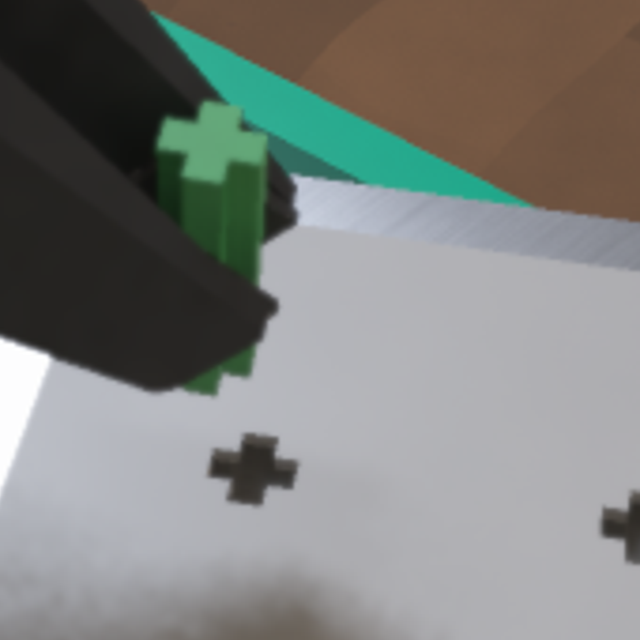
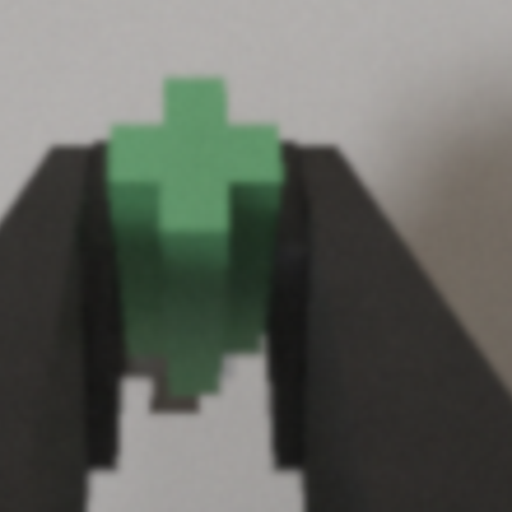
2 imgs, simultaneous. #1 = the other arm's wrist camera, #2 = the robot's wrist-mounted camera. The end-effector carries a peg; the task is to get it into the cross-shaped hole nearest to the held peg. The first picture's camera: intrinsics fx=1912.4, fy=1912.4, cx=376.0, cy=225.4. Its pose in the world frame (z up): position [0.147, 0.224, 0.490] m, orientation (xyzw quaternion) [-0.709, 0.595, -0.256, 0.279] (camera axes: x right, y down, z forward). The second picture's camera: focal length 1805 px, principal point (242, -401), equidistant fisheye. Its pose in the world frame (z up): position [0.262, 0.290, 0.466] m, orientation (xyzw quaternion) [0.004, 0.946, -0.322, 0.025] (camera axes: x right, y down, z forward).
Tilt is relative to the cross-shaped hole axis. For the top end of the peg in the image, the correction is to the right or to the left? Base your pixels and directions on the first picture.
left
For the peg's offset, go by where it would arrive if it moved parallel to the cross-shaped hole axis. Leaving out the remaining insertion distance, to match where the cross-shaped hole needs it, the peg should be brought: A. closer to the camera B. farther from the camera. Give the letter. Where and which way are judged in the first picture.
B
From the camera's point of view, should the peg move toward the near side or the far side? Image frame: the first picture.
Toward the far side.
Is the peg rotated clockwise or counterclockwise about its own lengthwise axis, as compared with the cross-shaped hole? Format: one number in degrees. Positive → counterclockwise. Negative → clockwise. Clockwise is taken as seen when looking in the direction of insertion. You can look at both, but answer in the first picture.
1.3
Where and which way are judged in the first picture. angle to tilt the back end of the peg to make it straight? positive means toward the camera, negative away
-4.8°
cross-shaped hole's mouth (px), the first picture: (252, 468)
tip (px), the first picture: (208, 357)
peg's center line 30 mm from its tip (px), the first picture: (212, 165)
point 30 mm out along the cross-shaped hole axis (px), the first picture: (248, 288)
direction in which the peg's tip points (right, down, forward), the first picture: [-0.08, 0.64, 0.76]
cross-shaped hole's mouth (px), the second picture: (176, 356)
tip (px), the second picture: (195, 333)
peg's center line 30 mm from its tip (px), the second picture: (194, 174)
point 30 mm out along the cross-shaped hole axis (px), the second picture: (139, 255)
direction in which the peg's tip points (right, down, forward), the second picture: [-0.02, 0.66, 0.75]
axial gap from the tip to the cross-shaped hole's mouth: 22 mm
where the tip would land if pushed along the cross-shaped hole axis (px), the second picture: (214, 398)
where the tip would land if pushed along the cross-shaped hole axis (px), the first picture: (214, 487)
